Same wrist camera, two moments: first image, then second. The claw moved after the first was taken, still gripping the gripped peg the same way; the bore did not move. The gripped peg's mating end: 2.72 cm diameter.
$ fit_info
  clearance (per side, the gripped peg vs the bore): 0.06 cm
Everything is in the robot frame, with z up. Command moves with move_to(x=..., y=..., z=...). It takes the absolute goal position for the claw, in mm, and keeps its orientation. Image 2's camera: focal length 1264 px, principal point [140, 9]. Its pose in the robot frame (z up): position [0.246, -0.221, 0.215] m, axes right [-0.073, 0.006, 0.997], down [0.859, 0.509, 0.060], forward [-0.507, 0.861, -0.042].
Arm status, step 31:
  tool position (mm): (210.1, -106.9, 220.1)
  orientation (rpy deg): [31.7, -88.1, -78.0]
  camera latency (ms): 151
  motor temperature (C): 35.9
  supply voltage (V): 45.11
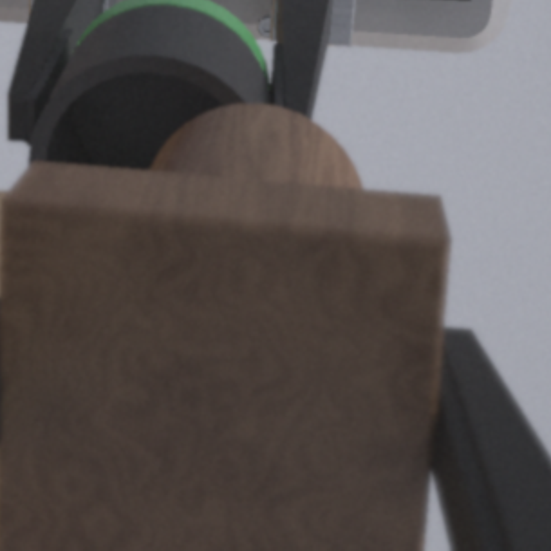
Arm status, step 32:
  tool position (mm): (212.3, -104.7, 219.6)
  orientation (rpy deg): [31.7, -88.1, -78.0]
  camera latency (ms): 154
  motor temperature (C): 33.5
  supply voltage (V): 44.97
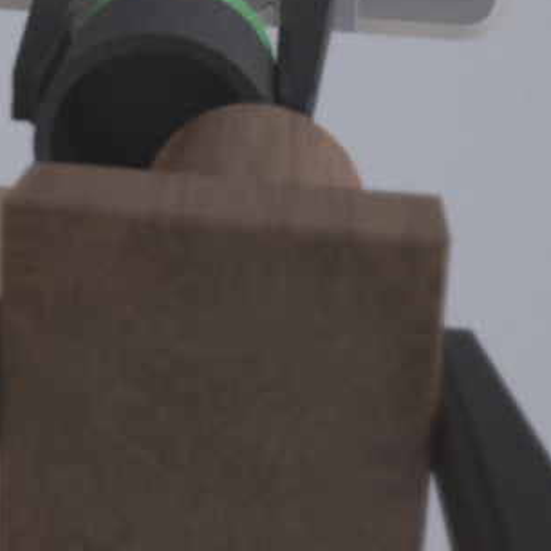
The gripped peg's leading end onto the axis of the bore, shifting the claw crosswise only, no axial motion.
move_to(x=211.8, y=-104.4, z=205.9)
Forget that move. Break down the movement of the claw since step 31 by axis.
(2.2, 2.2, -0.5)
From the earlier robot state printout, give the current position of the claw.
(212.3, -104.7, 219.6)
